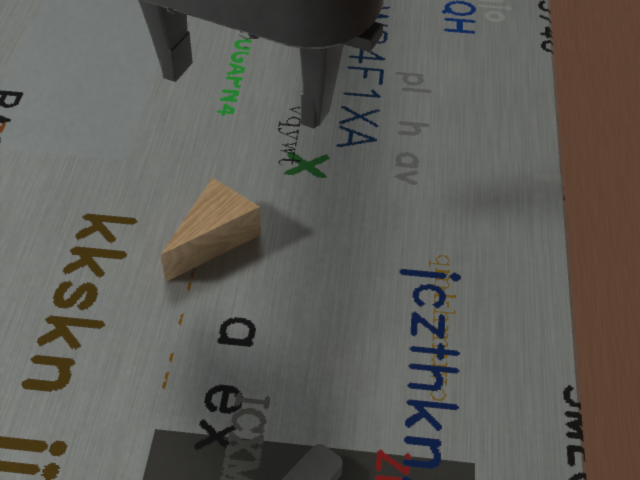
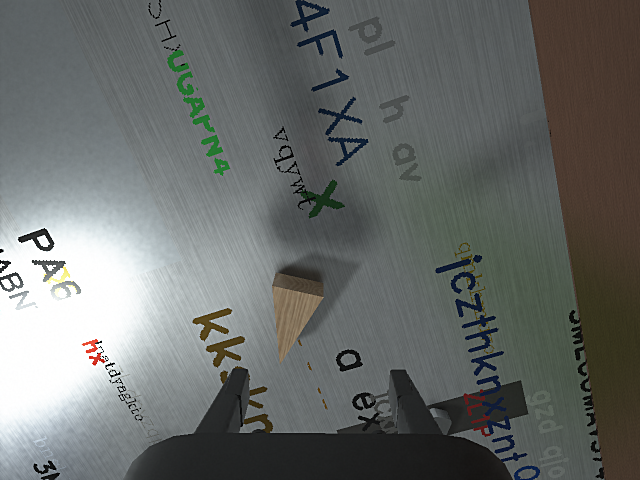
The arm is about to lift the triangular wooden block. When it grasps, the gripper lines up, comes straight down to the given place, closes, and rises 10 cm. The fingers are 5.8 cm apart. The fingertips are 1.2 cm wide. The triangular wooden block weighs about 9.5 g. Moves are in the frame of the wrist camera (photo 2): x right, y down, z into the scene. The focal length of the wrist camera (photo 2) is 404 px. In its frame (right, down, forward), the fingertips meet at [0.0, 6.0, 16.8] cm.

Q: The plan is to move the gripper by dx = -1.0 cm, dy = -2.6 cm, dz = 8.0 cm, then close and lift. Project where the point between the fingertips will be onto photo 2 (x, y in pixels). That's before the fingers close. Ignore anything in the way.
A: [303, 294]

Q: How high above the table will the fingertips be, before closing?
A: 0.9 cm

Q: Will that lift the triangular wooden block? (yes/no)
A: yes
